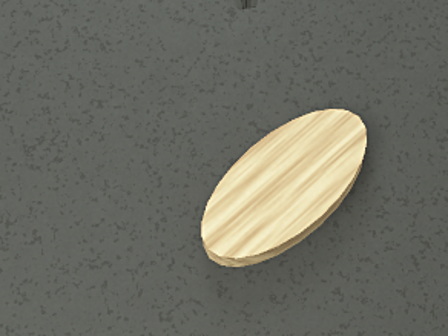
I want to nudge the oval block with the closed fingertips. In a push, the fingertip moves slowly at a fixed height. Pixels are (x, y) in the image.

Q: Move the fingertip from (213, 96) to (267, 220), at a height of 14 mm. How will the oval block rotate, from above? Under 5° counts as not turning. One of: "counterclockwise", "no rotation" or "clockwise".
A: counterclockwise
